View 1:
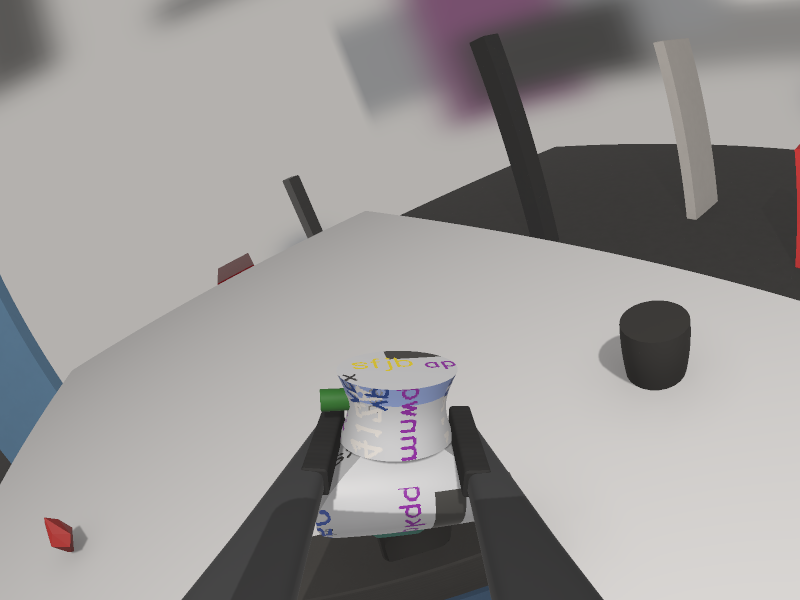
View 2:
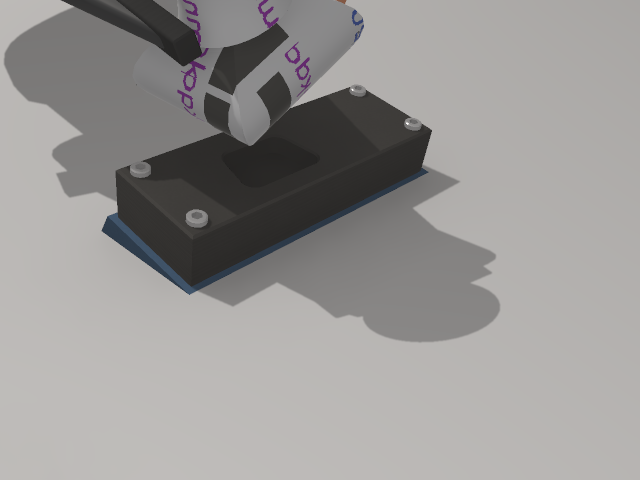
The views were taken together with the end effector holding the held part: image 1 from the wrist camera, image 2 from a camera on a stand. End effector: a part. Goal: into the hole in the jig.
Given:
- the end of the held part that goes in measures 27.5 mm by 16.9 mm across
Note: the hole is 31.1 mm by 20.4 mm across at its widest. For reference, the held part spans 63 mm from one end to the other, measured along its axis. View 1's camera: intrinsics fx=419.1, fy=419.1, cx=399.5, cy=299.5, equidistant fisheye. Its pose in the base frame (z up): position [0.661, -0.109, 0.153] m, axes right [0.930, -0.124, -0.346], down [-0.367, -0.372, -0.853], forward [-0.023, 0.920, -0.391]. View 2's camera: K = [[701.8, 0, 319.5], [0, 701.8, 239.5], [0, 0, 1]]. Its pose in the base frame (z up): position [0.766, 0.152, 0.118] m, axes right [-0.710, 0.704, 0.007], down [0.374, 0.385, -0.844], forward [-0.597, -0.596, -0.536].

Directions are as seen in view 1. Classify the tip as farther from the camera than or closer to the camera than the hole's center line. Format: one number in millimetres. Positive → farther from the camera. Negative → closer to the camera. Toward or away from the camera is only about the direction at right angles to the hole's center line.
-5.8
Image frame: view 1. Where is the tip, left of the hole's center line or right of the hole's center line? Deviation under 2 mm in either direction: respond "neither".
Left
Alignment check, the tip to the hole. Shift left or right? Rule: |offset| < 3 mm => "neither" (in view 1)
Right
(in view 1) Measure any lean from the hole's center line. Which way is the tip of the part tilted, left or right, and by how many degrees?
Left, 21 degrees
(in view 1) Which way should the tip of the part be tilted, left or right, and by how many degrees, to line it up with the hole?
Right, 21 degrees
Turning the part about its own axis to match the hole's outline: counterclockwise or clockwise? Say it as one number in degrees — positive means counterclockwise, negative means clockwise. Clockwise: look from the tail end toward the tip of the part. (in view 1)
-7
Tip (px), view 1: [395, 524]
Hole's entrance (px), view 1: [414, 535]
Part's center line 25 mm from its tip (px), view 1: [396, 471]
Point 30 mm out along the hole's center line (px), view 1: [385, 481]
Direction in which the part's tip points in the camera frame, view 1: [-0.01, 0.98, 0.22]
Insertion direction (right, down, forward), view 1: [0.36, 0.91, 0.21]
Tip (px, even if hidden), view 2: [265, 108]
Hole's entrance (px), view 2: [268, 158]
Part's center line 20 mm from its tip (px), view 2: [251, 60]
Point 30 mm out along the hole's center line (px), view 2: [277, 76]
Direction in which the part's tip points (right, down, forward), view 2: [0.15, 0.57, 0.81]
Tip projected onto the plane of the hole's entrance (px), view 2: [261, 146]
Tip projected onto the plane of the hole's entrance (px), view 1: [409, 549]
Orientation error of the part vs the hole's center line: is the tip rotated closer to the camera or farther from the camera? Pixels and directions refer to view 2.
Farther
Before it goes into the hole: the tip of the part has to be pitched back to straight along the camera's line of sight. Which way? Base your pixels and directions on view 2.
Toward the lens
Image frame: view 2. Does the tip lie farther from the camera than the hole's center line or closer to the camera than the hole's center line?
Farther
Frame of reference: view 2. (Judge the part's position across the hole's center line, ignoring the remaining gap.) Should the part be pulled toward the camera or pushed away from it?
pulled
